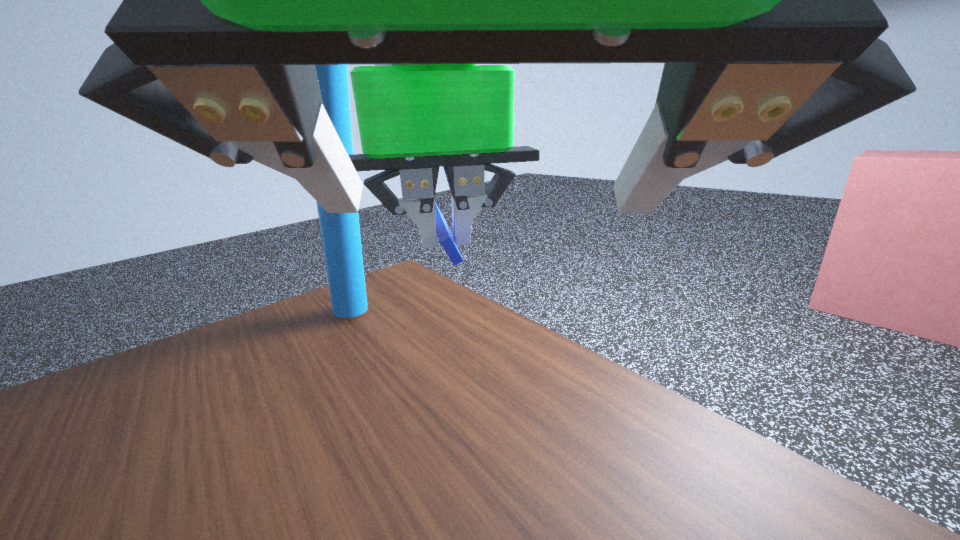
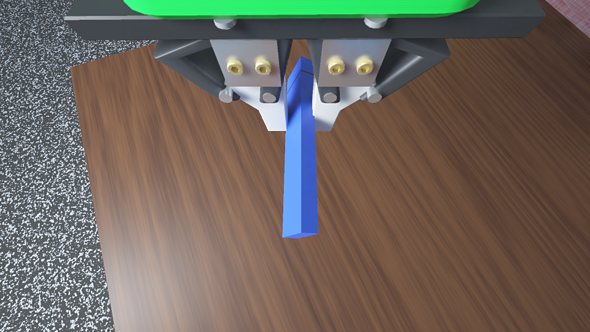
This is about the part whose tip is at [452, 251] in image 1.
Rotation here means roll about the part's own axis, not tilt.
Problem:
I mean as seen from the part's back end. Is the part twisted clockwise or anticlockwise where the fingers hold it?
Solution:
Clockwise
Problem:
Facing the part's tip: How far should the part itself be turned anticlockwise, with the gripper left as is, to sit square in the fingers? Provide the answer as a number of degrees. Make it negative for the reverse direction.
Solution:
-25
